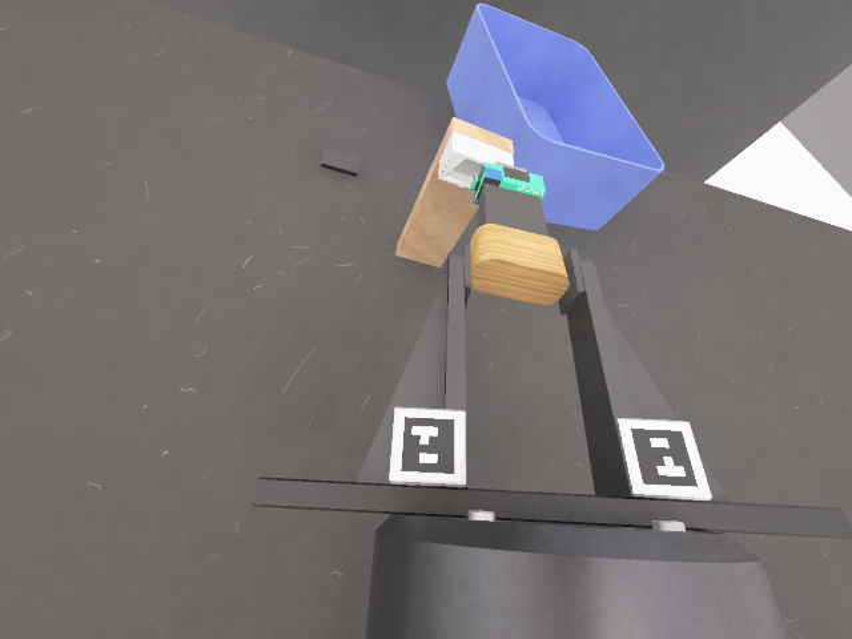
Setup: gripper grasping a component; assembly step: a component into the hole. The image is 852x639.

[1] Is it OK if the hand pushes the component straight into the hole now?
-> No. Tilt the component's rear end 7 degrees away from the camera, pivoting on its tip. Roll it 8 degrees clockwise, as seen from its rear end. Shift the component 13.0 mm left. Then slide it straight in.

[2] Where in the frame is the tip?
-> (506, 174)

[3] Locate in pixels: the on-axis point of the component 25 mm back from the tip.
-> (510, 209)

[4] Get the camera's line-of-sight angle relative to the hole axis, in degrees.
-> 37 degrees

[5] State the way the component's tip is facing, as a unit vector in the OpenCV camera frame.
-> [0.09, -0.78, 0.62]

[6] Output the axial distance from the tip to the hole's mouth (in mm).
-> 1.2 mm

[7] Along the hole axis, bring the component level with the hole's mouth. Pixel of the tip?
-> (506, 172)
